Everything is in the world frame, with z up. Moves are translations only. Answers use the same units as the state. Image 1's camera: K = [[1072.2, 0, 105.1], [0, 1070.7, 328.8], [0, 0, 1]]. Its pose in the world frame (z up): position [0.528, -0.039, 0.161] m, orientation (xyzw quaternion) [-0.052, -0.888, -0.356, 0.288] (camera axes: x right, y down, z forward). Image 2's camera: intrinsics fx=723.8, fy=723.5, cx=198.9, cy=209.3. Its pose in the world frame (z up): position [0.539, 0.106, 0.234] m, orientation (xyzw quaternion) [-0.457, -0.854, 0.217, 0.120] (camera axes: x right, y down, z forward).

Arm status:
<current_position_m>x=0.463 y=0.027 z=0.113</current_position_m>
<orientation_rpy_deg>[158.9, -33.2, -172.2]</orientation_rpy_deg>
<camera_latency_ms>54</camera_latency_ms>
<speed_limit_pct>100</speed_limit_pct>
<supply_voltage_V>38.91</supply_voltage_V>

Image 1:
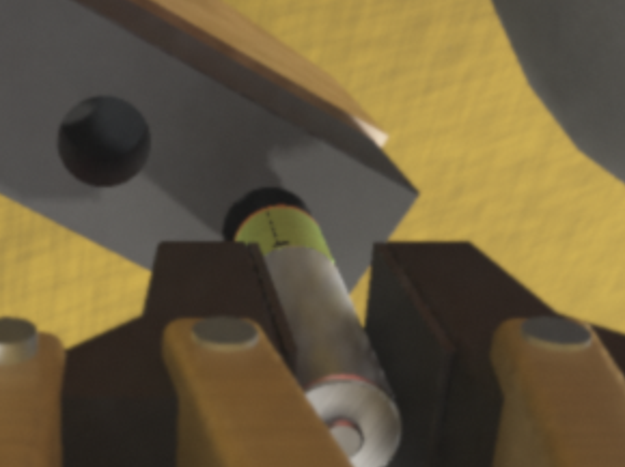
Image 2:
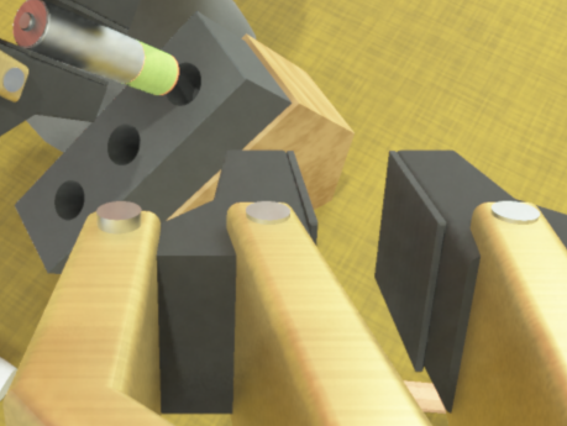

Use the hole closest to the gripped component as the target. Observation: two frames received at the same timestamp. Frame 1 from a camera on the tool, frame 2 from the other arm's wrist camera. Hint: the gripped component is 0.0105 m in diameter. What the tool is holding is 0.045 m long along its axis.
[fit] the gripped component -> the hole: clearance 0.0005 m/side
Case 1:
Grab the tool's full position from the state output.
x=0.463 y=0.027 z=0.113
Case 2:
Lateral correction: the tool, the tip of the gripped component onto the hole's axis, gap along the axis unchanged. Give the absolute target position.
x=0.463 y=0.028 z=0.113
